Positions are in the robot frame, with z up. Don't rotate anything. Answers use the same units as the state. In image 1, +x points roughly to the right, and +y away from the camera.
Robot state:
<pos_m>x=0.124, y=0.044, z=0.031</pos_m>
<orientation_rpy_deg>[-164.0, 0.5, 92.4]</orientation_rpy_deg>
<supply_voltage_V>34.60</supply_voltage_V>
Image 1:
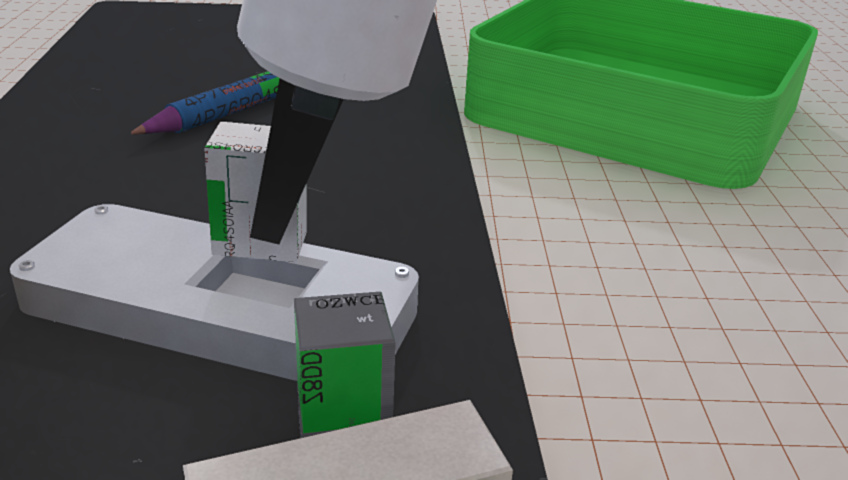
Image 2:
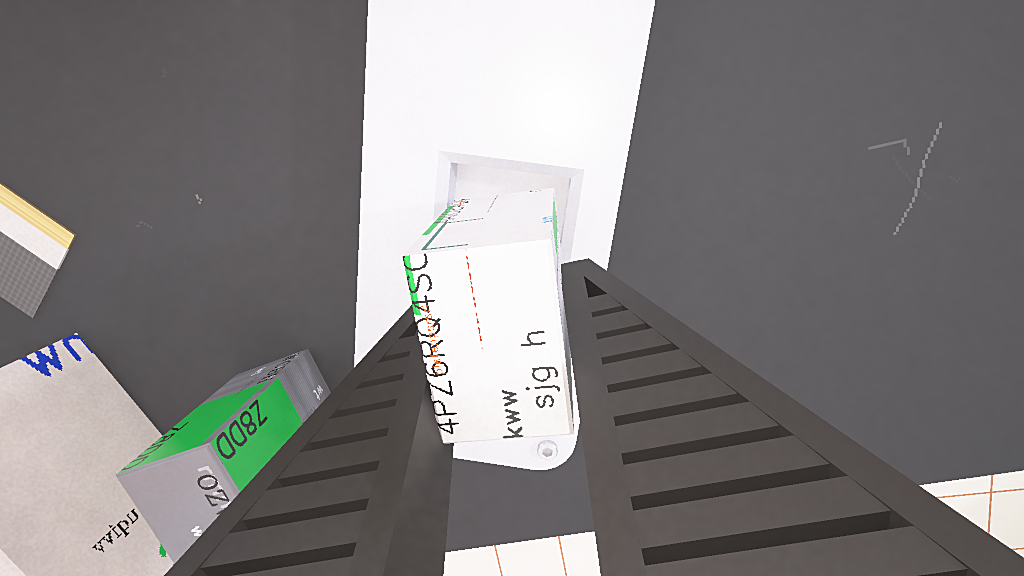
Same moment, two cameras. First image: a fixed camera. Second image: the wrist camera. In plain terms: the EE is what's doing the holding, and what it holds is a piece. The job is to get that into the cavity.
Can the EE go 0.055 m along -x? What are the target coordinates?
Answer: x=0.069, y=0.044, z=0.031
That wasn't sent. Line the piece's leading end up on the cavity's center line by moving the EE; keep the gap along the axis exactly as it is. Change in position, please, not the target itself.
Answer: x=-0.001, y=-0.003, z=0.000
